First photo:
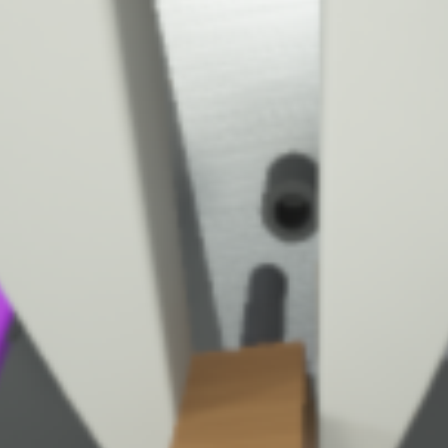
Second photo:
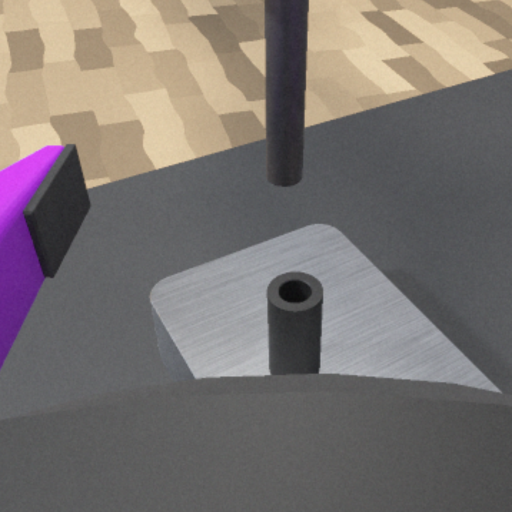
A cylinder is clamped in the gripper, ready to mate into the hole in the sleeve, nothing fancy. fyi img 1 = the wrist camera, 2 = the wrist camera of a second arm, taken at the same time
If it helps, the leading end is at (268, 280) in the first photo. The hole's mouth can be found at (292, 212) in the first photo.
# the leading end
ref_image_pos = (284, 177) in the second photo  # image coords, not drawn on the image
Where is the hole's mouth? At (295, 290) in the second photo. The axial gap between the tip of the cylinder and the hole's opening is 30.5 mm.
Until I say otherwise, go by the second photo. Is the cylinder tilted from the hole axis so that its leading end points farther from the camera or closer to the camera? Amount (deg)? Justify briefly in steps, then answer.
If it were straight, the cylinder would be seen about 55° from end-on
It's seen about 53° from end-on
Its tail end leans 55 - 53 = 2° closer to the camera, so its leading end points farther from the camera
So: farther, 2°
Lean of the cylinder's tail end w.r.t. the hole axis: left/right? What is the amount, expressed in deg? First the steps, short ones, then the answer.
Leading end at (284, 177)
20 mm back along its center line: (285, 71)
If it were straight, that would be at (283, 68)
The difference has a component of 2.1 px right
At about 6.67 px/mm, that's 2.1 / 6.67 = 0.3 mm
Its tail end leans asin(0.3 / 20) = 1° that way, so its leading end points left
So: right, 1°
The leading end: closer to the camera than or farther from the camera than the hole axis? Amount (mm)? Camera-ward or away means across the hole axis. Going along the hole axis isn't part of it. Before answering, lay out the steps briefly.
The second photo: leading end at (284, 177), hole at (295, 290)
The first photo: leading end at (268, 280), hole at (292, 212)
Let g be the gap along the axis, d the offset away from the second photo's camera, and s the offset to the right in the second photo
s ≈ -2.0 mm
In the second photo it looks 19.1 mm out along the axis: 0.71 g + 0.7 d + 0.01 s = 19.1
In the first photo it looks 10.6 mm out along the axis: 0.25 g - 0.92 d + 0.3 s = 10.6
Solving: g = 30.7 mm, d = -3.8 mm
So: closer, 3.8 mm
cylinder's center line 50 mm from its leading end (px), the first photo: (253, 431)
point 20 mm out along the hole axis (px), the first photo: (290, 244)
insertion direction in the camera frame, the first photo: [-0.01, -0.47, 0.88]
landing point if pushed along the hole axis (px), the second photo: (284, 304)
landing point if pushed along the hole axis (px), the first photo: (274, 227)
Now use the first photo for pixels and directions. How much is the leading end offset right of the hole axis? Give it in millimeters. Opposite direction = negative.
-3.0
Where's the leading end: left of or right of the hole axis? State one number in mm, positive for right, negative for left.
-3.0
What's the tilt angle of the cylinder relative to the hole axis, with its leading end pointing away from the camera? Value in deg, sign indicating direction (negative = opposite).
-3
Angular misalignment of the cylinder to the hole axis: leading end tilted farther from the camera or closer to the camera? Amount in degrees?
closer, 3°
